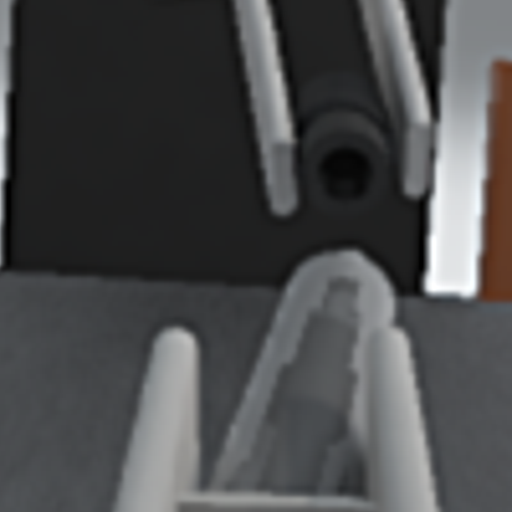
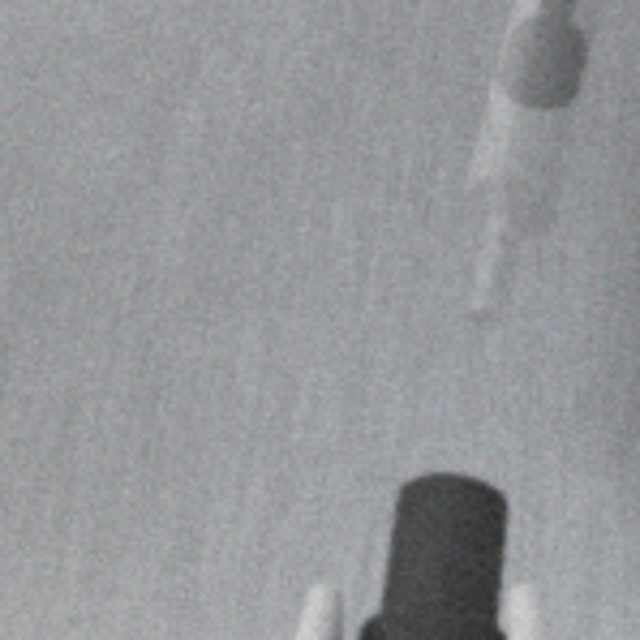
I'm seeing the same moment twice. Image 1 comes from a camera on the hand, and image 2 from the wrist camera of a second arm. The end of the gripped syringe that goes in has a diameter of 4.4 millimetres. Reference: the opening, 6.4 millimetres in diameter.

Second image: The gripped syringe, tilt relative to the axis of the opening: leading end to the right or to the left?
left
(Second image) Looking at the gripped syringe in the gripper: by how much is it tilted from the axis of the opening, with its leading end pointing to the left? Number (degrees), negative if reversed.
5
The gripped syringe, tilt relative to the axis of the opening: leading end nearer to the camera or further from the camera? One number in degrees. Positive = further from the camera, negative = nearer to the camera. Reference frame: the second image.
1
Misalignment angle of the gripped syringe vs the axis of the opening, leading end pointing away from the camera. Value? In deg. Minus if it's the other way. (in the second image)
1
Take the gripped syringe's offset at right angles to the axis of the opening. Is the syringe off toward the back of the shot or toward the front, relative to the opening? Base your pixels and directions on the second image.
Toward the back
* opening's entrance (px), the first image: [345, 174]
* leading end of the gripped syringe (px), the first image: [350, 266]
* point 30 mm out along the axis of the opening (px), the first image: [352, 236]
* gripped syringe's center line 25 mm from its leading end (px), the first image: [331, 334]
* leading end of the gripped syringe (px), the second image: [483, 319]
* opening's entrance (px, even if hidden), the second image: [452, 504]
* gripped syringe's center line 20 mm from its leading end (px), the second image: [517, 177]
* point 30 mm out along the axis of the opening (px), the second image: [483, 254]
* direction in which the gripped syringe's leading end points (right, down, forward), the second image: [-0.20, 0.78, -0.60]
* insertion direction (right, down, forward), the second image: [-0.11, 0.78, -0.62]
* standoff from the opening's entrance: 25.1 mm
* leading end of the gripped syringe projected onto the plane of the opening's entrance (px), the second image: [458, 530]
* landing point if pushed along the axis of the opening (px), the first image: [344, 211]
